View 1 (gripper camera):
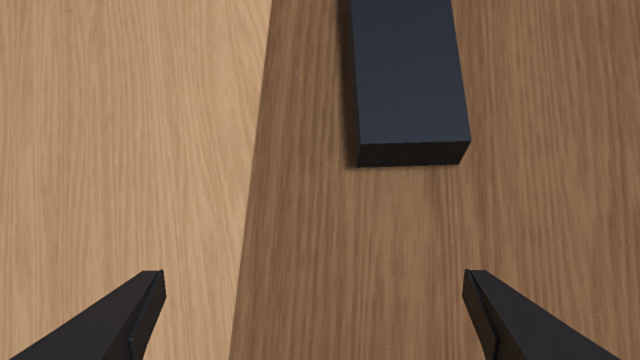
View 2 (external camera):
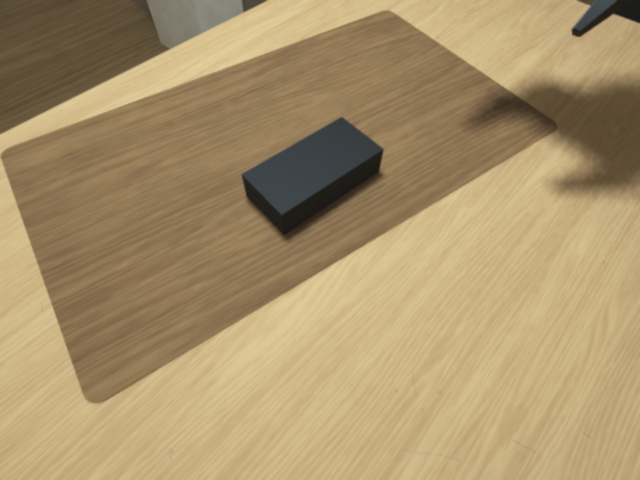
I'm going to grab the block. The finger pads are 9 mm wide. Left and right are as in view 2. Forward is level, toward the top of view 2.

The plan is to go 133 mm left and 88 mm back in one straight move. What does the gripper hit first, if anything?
Nothing
